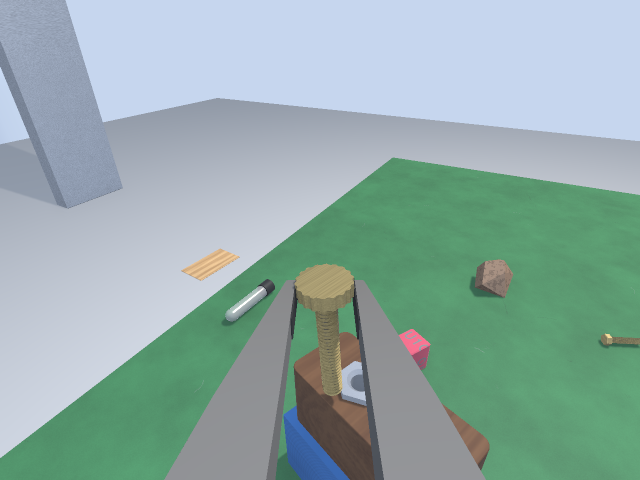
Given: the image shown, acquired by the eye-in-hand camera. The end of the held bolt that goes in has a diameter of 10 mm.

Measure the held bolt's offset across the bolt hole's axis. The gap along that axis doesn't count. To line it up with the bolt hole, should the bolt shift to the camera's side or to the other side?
the other side
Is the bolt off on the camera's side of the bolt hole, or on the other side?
the camera's side
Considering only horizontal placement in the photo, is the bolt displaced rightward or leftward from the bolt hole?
It's displaced leftward.
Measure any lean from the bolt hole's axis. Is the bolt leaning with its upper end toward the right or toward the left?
Its upper end is leaning toward the left.
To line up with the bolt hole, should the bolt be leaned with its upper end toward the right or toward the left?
Its upper end should be leaned toward the right.
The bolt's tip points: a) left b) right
b
